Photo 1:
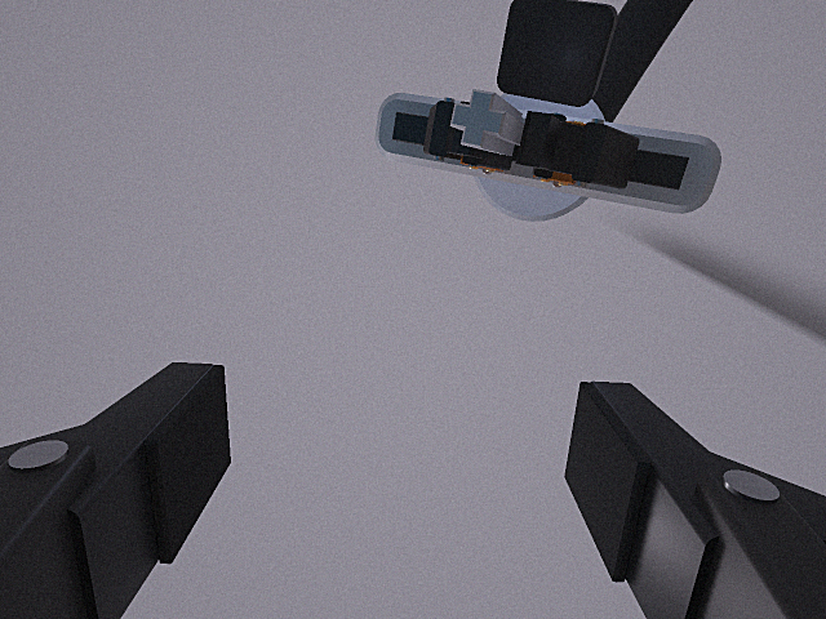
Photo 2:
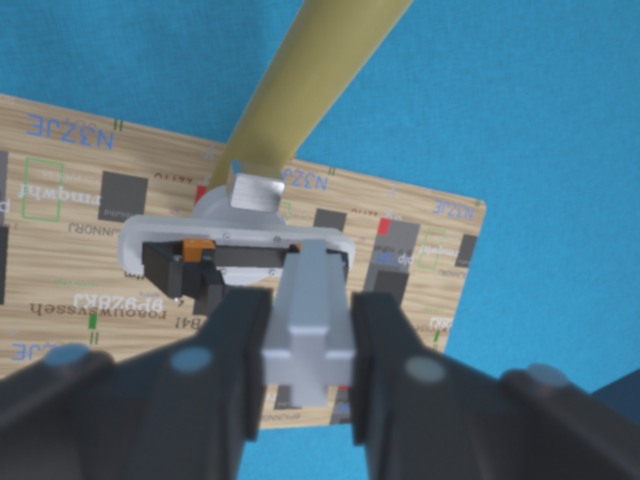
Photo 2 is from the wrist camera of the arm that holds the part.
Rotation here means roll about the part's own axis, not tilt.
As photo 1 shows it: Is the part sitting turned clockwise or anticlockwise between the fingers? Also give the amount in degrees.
2° clockwise
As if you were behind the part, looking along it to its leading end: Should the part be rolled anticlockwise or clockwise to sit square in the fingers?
Clockwise
